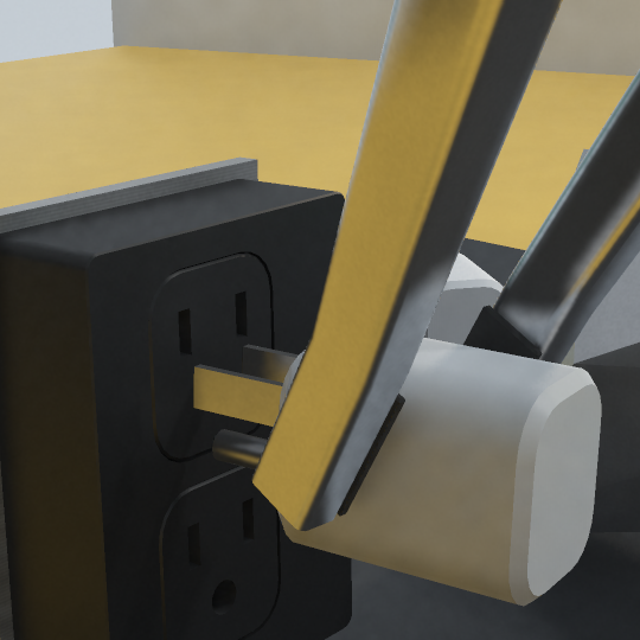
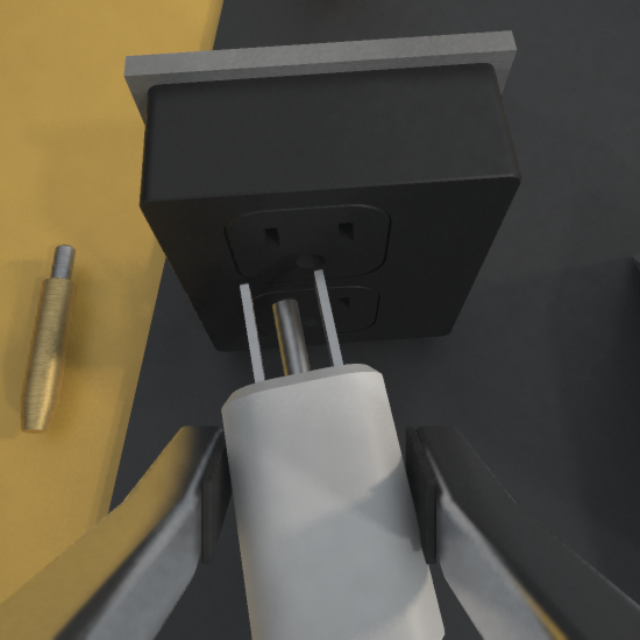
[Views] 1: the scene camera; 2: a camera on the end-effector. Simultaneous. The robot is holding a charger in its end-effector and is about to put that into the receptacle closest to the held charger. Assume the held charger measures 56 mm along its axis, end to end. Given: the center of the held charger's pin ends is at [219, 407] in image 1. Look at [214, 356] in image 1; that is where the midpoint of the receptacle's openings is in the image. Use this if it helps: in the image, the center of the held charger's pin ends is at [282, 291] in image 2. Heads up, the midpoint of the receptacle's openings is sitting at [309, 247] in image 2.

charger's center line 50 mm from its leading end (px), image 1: [523, 479]
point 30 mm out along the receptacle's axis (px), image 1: [369, 391]
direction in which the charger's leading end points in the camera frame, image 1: [-0.85, -0.17, 0.49]
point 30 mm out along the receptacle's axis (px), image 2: [321, 424]
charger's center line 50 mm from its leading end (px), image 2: [343, 610]
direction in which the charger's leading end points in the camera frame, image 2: [-0.20, -0.87, 0.44]
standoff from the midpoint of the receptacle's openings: 5.5 mm
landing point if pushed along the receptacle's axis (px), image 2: [281, 263]
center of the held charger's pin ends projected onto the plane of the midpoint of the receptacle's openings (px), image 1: [192, 400]

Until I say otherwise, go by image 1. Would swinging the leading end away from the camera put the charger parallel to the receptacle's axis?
yes

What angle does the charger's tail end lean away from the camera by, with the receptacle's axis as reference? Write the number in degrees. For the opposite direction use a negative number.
8

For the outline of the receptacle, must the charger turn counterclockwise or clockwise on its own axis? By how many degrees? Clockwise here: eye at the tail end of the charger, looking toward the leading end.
counterclockwise, 1 degree

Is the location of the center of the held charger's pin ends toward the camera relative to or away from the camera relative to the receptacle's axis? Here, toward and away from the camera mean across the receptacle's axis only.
toward

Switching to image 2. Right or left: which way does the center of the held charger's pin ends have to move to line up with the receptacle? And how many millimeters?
right, 5.2 mm
